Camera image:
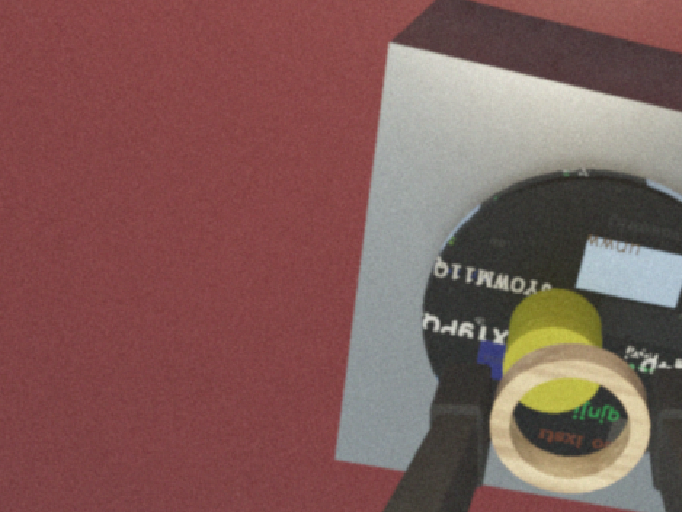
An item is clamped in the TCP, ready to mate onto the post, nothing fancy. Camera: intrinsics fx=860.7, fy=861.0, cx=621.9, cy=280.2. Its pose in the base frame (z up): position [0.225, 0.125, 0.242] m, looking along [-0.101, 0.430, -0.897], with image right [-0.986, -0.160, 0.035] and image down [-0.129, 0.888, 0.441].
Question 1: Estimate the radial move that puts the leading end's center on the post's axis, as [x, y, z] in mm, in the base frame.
[3.8, 1.7, 0.0]

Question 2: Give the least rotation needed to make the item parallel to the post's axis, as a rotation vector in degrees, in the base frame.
[-1, -1, 0]

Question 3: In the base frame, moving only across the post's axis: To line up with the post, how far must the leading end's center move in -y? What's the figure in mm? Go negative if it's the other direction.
-1.7

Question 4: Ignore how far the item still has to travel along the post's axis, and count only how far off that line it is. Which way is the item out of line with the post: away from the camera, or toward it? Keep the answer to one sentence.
It is out of line toward the camera.

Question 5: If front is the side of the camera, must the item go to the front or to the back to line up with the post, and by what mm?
To the back, 1.4 mm.

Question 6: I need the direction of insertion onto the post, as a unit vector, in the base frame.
[0.00, 0.00, -1.00]

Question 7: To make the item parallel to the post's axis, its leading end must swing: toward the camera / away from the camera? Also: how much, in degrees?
Toward, 1°

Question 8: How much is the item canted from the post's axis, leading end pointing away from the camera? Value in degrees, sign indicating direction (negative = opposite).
1

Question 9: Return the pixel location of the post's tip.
[552, 370]

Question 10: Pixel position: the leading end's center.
[571, 409]

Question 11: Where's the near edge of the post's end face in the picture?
[554, 327]

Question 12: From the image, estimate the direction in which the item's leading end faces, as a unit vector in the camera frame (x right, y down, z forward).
[-0.02, -0.43, 0.90]

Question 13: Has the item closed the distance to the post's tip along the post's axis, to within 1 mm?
No

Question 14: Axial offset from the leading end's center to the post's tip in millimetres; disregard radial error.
15.4 mm
